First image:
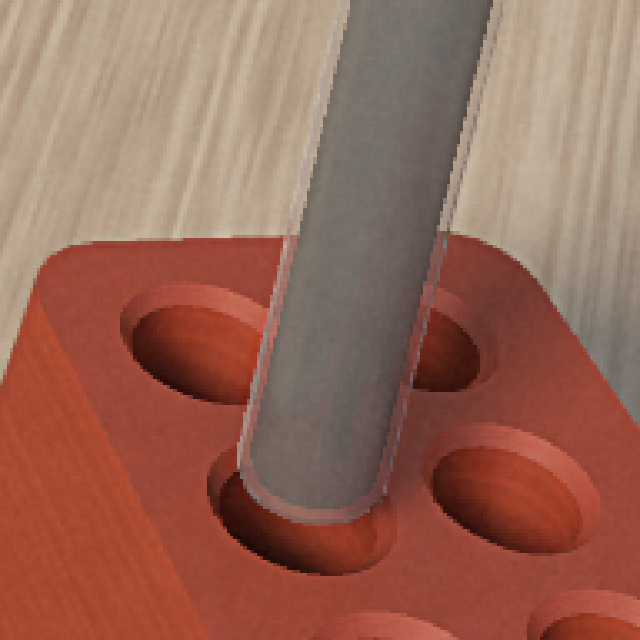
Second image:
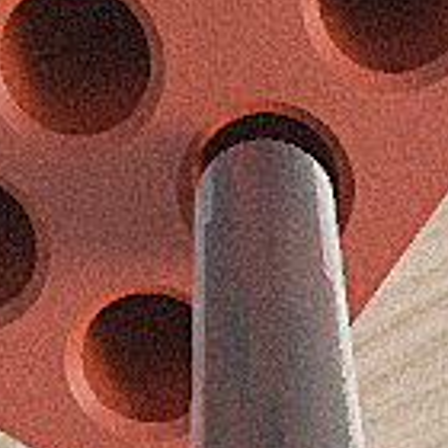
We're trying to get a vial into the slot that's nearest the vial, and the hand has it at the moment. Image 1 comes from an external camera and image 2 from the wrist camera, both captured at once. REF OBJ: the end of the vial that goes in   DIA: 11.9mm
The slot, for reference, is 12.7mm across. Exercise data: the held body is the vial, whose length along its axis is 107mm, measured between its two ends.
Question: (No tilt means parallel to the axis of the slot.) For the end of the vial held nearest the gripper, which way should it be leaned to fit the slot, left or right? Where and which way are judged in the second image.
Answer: left
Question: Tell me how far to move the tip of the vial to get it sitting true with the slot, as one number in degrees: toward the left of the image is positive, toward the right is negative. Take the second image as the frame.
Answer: -3°
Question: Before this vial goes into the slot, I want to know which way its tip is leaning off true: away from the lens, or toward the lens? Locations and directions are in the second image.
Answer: Toward the lens
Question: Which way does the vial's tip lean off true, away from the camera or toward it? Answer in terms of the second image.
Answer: Toward
